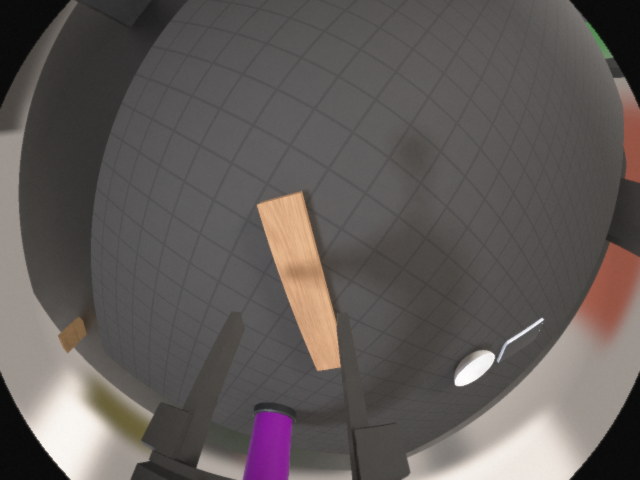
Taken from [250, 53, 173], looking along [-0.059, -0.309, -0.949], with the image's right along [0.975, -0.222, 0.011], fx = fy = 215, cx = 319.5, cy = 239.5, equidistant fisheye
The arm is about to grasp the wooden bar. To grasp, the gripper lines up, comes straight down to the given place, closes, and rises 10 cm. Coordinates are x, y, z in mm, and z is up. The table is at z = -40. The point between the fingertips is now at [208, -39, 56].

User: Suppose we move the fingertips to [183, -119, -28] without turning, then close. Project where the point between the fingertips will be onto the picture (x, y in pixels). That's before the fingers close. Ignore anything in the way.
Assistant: [296, 329]

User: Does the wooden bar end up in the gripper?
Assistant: No

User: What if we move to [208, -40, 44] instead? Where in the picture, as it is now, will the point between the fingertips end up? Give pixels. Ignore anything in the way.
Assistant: [290, 312]

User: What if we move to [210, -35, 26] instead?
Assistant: [294, 293]

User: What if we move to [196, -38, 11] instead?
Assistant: [281, 290]

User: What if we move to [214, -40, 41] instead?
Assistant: [299, 308]
